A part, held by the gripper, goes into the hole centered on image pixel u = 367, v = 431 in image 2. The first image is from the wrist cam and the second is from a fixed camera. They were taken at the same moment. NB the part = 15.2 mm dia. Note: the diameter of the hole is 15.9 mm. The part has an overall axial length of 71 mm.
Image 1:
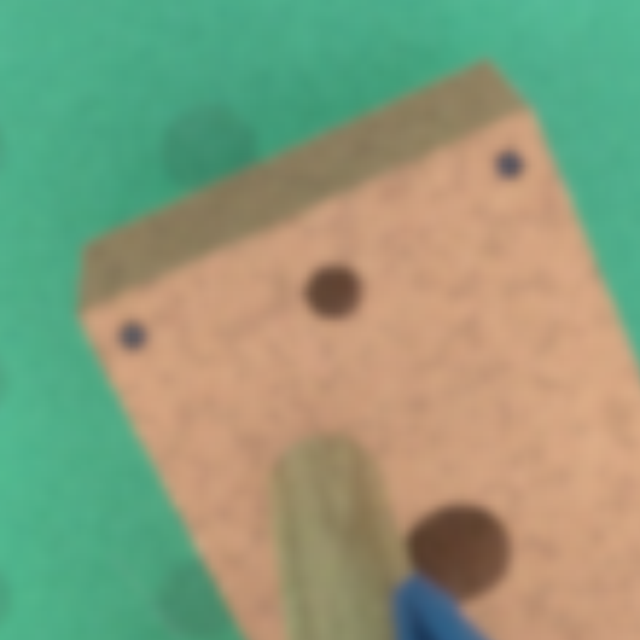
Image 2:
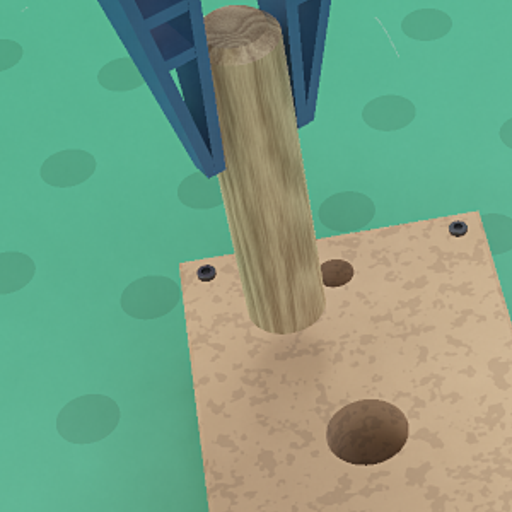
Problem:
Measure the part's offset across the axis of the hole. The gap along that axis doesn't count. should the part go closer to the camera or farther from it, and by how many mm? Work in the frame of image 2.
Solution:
closer to the camera, 24 mm

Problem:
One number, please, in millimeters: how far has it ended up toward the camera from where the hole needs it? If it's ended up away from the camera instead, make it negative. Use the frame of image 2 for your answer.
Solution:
-24 mm

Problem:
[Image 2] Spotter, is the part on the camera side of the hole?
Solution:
No

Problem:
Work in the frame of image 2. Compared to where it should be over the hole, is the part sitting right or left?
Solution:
left

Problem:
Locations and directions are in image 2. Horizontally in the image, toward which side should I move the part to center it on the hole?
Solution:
The right.
